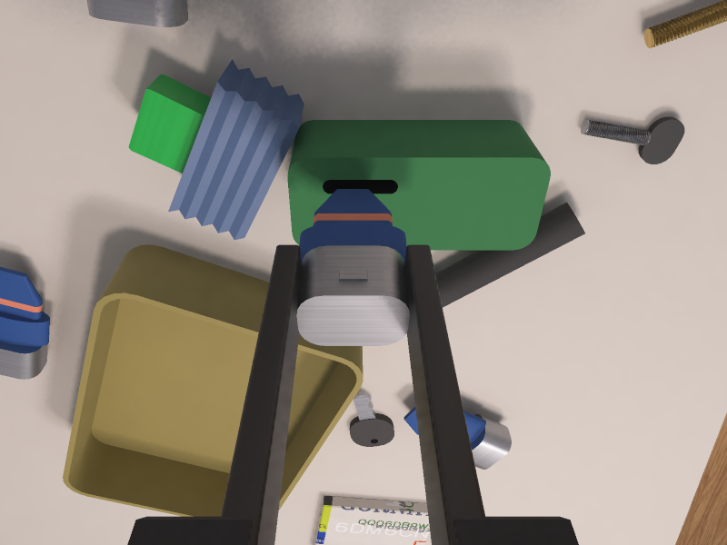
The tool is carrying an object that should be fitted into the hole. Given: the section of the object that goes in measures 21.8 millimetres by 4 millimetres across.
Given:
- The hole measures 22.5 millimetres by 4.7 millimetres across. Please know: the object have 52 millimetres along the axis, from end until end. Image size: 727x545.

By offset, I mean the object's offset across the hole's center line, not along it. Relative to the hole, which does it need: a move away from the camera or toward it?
toward

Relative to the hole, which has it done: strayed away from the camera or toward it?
away

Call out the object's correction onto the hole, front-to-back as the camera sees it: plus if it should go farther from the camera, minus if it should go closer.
-1 mm

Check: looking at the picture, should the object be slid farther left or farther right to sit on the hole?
Farther right

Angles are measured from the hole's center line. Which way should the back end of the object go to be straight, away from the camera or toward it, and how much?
Toward the camera, 6 degrees.
